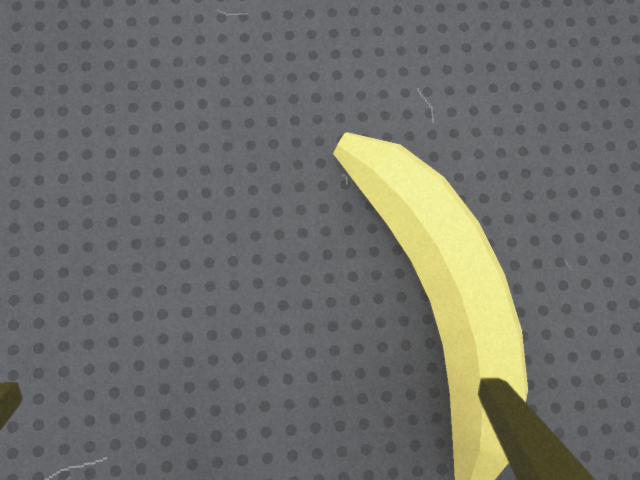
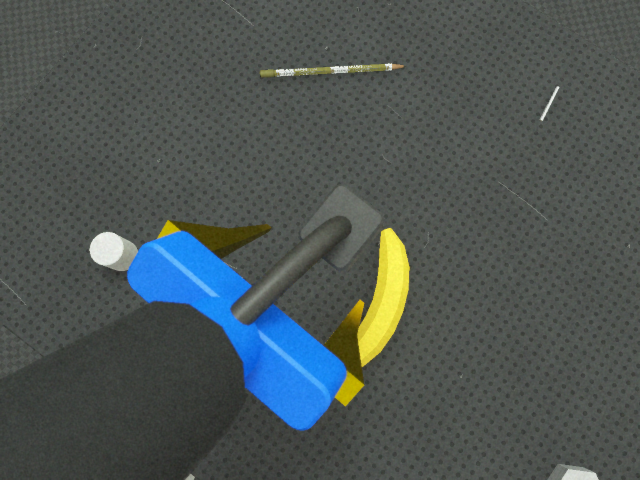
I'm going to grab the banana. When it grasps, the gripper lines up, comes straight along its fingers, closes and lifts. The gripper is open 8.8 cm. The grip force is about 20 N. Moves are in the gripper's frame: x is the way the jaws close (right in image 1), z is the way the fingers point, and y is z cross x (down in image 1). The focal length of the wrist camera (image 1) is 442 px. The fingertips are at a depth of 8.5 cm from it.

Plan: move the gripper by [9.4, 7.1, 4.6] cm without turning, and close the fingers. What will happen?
It's held firmly, and lifts cleanly.

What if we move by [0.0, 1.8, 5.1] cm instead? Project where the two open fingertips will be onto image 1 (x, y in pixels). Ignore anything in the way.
[131, 320] and [412, 319]
